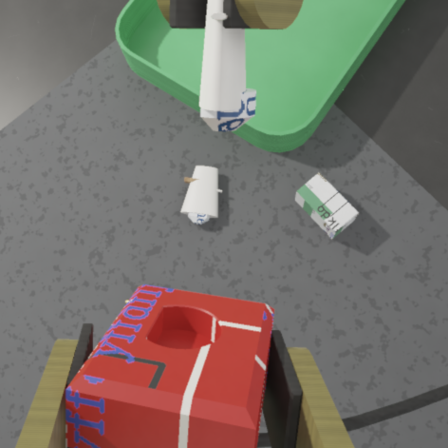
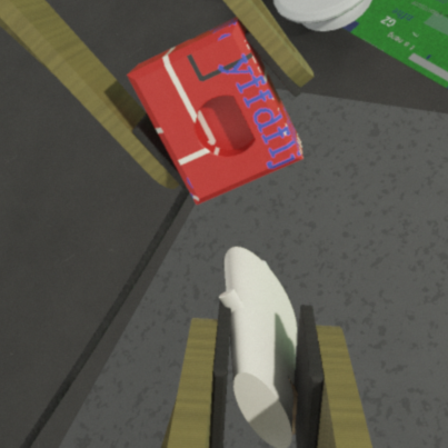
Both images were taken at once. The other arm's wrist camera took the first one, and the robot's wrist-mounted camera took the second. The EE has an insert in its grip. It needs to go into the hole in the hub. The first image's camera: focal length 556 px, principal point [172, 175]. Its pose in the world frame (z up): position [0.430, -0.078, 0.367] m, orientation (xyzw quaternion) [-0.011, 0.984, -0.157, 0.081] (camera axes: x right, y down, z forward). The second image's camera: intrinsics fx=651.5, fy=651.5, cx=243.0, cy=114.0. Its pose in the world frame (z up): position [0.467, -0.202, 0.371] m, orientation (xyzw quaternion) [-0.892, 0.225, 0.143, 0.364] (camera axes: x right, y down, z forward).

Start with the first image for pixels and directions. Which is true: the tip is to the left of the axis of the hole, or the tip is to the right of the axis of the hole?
right

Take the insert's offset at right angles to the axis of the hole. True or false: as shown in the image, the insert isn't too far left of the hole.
True

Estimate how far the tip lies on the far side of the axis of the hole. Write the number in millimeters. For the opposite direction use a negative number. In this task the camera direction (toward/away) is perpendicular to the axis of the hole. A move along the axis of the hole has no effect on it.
26

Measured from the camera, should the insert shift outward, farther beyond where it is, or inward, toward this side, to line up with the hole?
Inward

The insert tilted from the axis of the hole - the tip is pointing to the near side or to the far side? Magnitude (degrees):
1° to the near side

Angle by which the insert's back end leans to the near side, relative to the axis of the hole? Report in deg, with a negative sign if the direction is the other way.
-1

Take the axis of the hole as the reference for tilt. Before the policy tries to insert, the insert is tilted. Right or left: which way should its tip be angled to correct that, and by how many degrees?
Left, 2 degrees

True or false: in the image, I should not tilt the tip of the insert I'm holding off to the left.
False
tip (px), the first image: [222, 129]
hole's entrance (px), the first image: [180, 325]
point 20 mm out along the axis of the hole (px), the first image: [185, 229]
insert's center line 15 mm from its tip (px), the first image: [224, 60]
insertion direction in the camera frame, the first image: [-0.05, 0.96, 0.26]
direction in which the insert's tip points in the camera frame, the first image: [-0.01, 0.97, 0.24]
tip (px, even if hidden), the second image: [260, 283]
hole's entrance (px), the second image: [226, 126]
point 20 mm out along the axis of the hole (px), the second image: [219, 152]
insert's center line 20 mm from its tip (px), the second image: [261, 338]
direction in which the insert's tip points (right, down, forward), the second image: [0.02, -0.25, 0.97]
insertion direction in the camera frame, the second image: [0.06, -0.27, 0.96]
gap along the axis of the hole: 35 mm
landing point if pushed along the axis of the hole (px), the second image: [264, 215]
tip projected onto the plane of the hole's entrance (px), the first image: [211, 272]
